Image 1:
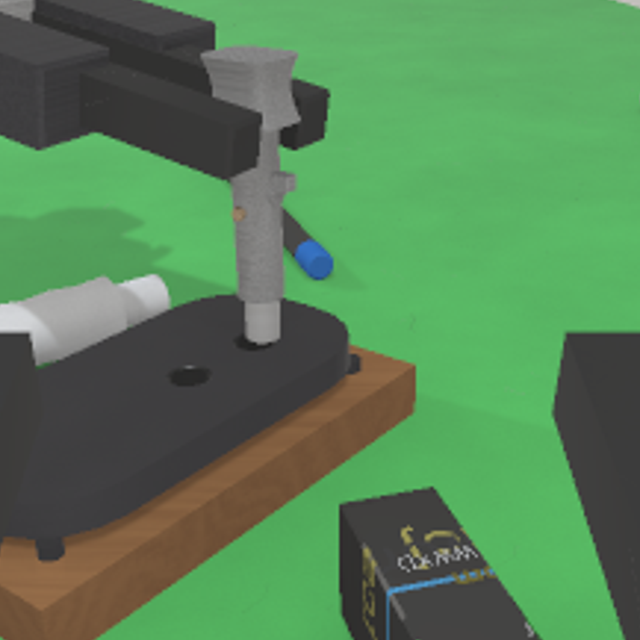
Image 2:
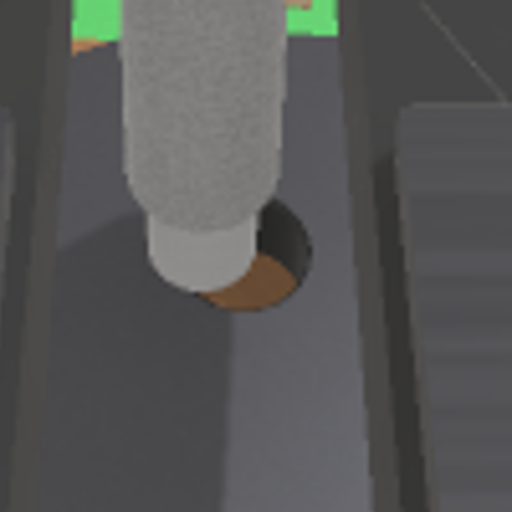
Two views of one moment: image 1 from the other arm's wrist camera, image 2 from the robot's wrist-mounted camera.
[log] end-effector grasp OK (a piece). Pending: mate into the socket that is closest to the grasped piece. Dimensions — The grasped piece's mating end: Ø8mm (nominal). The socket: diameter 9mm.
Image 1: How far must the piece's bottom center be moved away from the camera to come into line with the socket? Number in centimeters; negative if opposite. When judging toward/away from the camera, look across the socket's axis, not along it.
-0.2
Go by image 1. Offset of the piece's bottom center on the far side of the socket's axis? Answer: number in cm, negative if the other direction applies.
0.2
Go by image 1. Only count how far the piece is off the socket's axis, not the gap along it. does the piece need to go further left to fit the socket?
yes
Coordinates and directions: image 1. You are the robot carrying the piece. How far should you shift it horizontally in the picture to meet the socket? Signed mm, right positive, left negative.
-2 mm
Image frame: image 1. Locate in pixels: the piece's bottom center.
(263, 336)
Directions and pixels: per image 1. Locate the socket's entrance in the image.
(254, 341)
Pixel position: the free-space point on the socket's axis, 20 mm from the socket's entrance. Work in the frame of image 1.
(250, 260)
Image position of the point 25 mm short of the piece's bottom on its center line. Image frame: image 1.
(258, 234)
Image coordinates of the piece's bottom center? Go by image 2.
(202, 244)
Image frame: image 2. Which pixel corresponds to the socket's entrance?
(243, 250)
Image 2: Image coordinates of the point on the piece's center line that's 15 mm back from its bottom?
(202, 127)
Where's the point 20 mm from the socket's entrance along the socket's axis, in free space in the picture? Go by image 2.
(247, 91)
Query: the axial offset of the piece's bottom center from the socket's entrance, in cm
0.0
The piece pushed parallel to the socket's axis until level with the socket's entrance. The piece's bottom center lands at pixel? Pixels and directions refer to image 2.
(202, 245)
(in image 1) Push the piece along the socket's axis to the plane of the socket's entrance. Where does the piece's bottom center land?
(263, 336)
